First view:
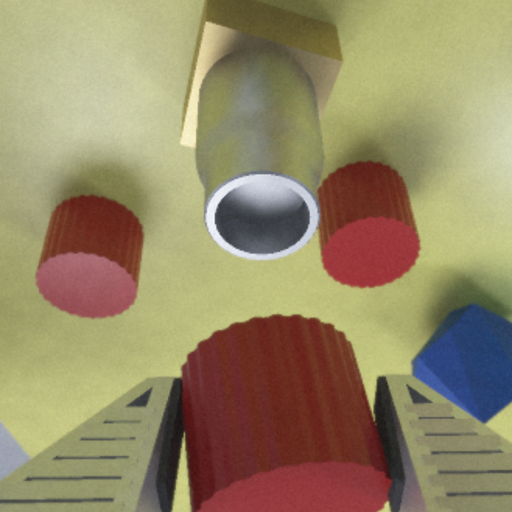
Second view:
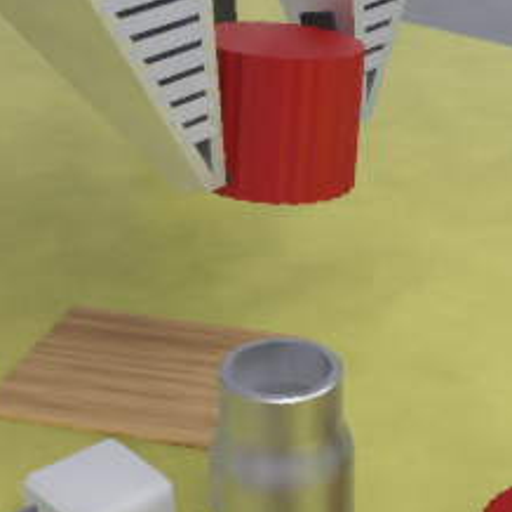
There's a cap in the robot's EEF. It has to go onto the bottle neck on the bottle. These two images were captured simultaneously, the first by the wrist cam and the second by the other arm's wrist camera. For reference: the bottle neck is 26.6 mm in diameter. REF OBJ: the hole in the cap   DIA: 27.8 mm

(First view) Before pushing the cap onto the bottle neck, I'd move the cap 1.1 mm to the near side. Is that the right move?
Not yet. That move goes the wrong way. Swing the cap's back end 7 deg left, pivoting on its leading end. Shift the cap 1.1 mm to the far side. Then guide it straight on.
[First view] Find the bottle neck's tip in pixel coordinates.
[262, 220]
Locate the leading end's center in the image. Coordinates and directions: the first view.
[268, 371]
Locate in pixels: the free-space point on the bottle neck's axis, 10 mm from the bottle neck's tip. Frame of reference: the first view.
[263, 251]
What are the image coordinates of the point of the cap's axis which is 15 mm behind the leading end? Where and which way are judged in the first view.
[281, 441]
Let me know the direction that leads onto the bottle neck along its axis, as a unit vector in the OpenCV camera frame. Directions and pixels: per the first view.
[-0.06, -0.80, 0.59]
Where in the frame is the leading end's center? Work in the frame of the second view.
[272, 178]
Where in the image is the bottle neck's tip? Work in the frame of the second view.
[280, 367]
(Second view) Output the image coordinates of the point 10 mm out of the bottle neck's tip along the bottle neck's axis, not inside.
[279, 325]
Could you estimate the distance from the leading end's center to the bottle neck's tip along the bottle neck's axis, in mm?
43.0
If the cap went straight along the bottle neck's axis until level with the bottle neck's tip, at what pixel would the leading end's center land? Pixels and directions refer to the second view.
[276, 365]
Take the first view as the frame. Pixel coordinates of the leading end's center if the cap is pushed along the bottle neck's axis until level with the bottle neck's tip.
[262, 216]
